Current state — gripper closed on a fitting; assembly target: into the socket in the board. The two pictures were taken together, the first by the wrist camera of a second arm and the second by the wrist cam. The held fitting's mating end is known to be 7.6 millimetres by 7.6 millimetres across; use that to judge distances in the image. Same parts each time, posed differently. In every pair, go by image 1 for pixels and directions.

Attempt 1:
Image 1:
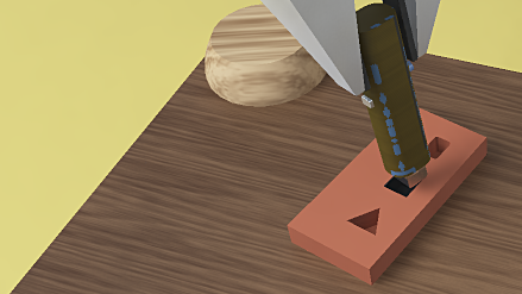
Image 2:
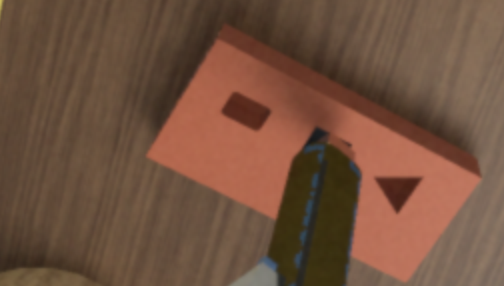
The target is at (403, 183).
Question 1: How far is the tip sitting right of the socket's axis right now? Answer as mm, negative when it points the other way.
3.0
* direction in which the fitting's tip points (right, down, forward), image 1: [0.15, 0.71, 0.69]

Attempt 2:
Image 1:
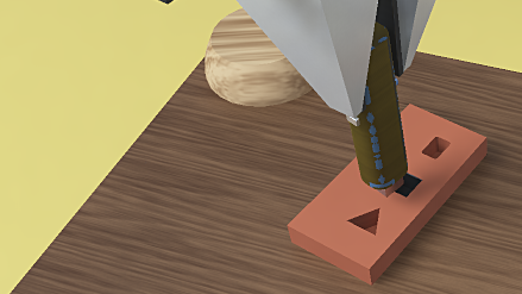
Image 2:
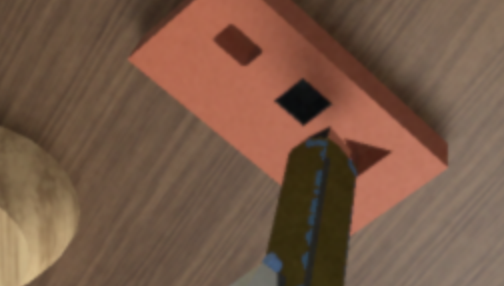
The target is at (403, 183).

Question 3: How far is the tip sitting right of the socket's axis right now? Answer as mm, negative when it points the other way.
-5.1
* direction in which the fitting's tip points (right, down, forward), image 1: [0.04, 0.63, 0.78]

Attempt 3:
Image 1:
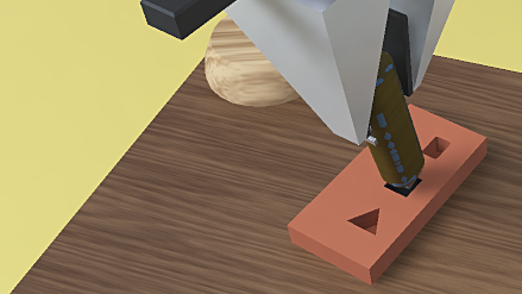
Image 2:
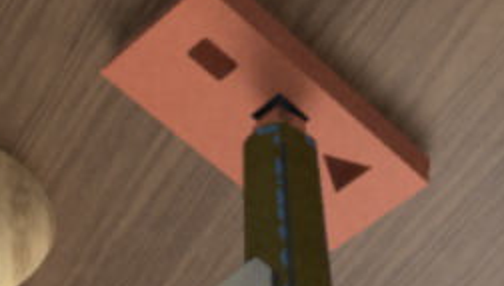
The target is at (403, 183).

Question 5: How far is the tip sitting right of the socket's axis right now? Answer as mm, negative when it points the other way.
1.4
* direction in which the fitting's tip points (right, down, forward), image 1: [0.10, 0.43, 0.90]

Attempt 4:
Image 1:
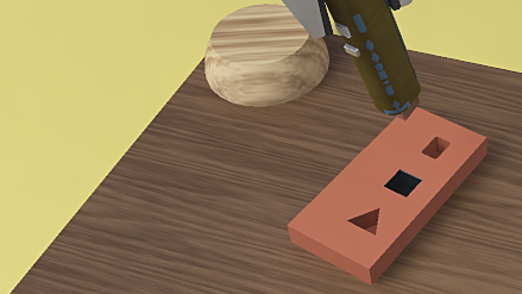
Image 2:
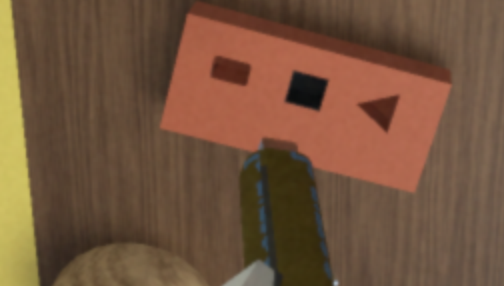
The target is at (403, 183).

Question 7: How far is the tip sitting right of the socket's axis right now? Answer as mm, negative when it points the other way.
2.5
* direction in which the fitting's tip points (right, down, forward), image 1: [0.19, 0.49, 0.85]

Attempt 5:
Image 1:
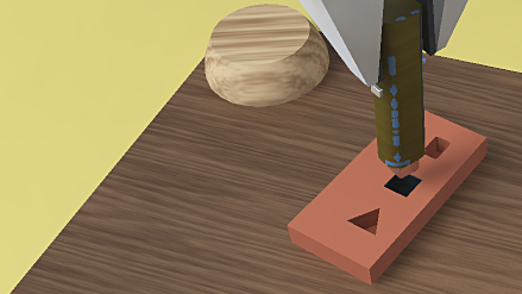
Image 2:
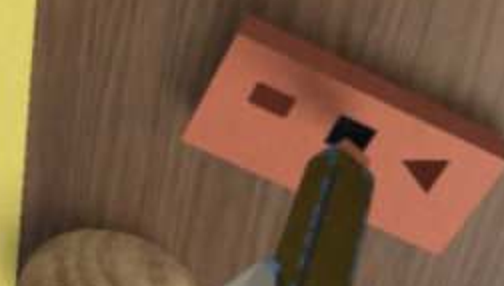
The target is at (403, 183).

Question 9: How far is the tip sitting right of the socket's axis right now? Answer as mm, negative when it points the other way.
0.3
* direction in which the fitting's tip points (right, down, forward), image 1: [-0.02, 0.69, 0.72]

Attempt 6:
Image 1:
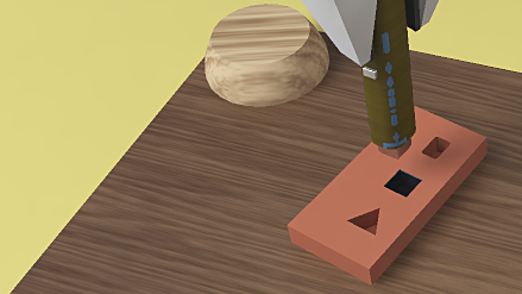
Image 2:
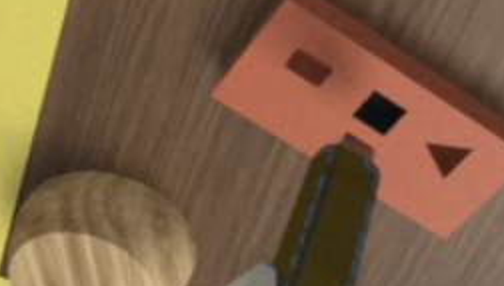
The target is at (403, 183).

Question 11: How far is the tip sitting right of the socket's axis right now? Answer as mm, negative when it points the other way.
-1.3
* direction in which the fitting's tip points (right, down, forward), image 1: [0.02, 0.69, 0.72]
